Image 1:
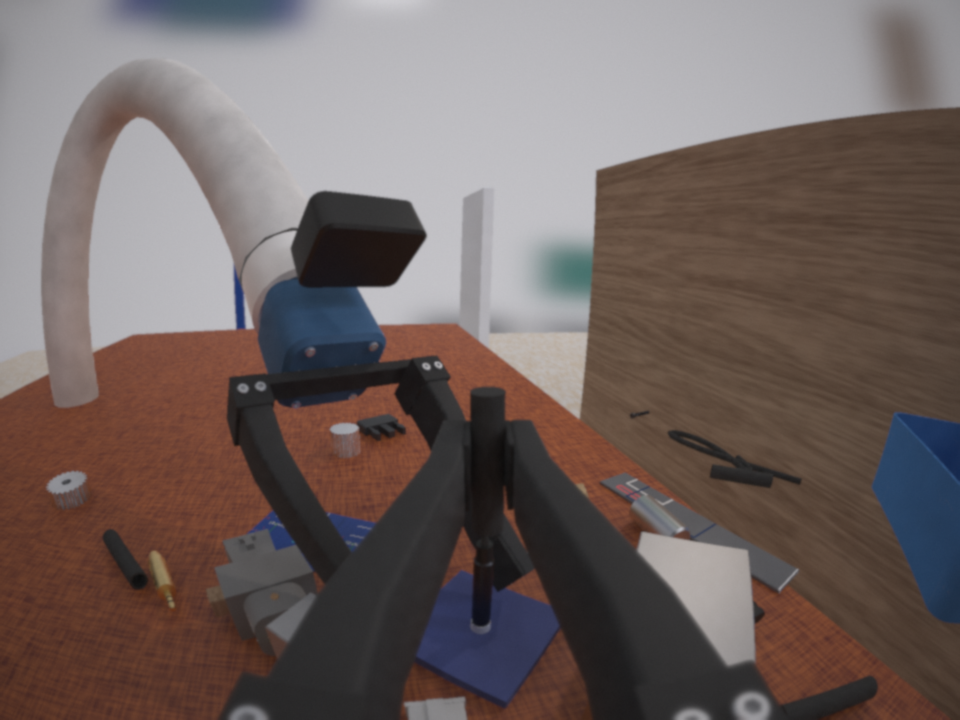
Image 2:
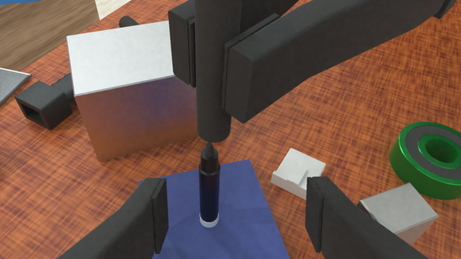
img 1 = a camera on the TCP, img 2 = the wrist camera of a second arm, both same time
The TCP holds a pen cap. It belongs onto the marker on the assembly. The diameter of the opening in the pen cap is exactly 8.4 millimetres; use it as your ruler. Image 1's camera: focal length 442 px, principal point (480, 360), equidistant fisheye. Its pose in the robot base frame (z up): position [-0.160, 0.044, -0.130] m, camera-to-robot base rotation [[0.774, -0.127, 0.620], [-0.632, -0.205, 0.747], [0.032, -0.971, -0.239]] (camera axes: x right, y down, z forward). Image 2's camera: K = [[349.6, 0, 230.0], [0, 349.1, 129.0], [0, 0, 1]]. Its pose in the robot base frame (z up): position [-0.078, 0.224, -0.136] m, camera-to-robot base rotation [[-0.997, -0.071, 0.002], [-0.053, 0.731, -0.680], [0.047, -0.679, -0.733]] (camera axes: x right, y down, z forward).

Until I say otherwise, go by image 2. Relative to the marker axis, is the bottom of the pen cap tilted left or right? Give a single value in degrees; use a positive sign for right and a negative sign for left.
-1
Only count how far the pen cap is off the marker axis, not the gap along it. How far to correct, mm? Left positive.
1.4 mm
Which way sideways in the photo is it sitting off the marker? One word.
right
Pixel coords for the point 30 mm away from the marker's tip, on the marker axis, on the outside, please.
(209, 76)
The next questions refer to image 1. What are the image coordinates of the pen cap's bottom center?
(488, 528)
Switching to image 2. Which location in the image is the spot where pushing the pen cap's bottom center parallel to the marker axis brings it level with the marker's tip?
(213, 139)
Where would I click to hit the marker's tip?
(209, 144)
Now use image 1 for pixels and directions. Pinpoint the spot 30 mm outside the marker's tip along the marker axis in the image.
(488, 463)
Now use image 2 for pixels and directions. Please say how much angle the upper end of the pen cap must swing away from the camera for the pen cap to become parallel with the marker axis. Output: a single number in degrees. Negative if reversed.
+3
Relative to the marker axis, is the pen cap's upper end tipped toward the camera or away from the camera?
Toward
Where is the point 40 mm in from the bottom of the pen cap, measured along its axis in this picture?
(217, 30)
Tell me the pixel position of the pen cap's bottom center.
(213, 130)
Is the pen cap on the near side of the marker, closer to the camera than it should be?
No
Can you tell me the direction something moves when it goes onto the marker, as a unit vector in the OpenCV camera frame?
[-0.05, 0.68, 0.73]
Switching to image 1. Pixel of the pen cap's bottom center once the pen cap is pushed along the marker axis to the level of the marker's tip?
(487, 538)
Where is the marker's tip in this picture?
(485, 533)
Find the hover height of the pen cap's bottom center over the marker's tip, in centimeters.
0.46 cm
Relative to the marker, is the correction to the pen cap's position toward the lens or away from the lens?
Away from the lens
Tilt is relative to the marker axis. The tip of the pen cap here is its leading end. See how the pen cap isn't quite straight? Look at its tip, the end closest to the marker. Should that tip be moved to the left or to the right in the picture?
Left
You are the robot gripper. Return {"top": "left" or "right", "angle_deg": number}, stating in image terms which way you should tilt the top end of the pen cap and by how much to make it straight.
{"top": "right", "angle_deg": 2}
